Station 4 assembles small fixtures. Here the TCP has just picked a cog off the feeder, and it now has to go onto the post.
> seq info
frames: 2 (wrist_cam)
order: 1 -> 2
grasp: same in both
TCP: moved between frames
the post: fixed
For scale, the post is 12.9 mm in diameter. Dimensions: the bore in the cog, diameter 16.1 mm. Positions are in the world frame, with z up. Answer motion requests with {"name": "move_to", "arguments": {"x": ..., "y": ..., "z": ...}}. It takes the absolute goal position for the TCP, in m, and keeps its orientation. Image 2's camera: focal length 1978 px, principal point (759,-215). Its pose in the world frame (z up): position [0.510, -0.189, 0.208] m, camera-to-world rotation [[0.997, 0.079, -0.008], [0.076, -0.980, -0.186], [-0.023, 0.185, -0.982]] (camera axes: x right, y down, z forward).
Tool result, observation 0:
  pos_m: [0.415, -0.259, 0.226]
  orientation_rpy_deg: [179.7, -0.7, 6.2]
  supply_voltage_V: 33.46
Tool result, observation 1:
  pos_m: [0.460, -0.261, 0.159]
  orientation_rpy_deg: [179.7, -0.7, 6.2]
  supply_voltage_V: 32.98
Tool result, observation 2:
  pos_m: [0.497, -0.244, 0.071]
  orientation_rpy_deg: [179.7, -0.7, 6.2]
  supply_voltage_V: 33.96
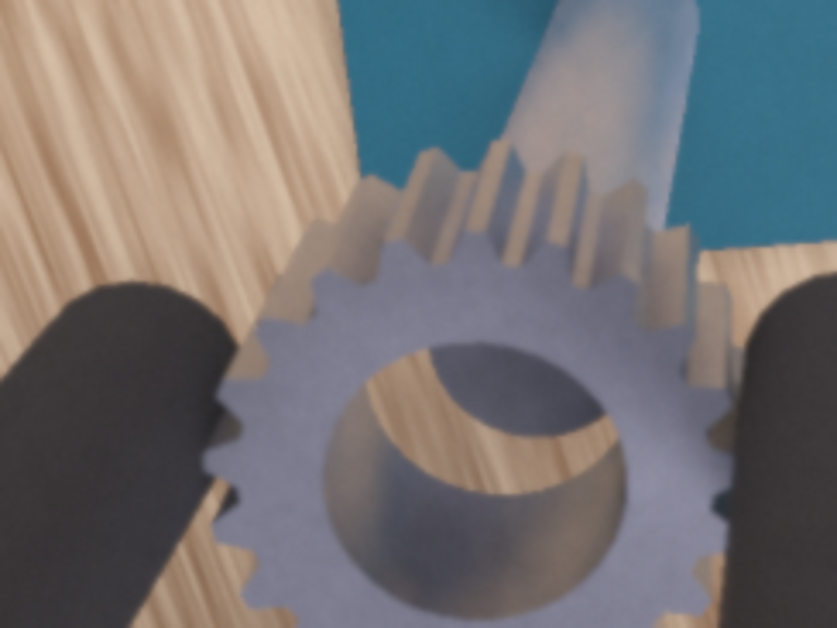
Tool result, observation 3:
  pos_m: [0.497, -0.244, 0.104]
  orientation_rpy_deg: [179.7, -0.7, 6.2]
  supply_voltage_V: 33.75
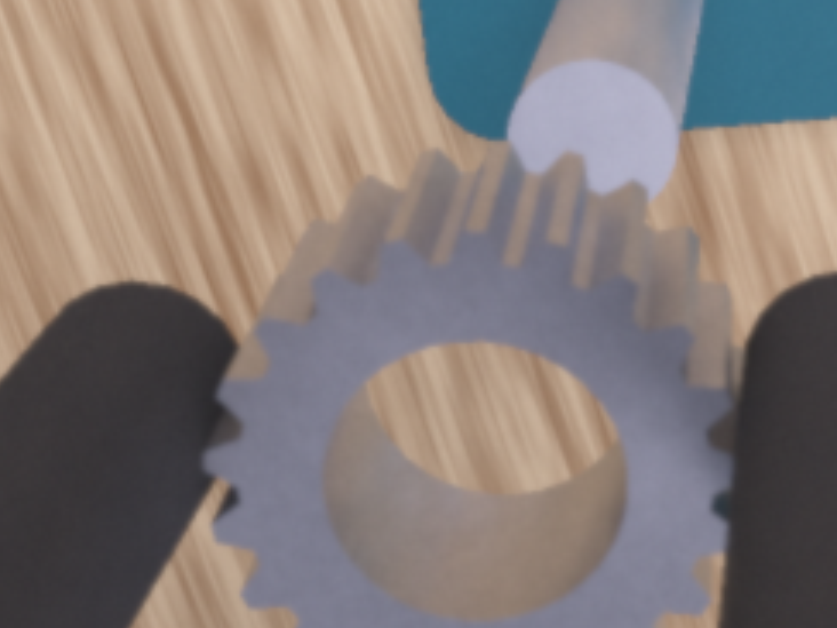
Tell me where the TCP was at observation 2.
[0.497, -0.244, 0.071]
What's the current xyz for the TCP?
[0.497, -0.244, 0.104]
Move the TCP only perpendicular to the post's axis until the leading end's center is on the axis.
{"name": "move_to", "arguments": {"x": 0.499, "y": -0.243, "z": 0.104}}
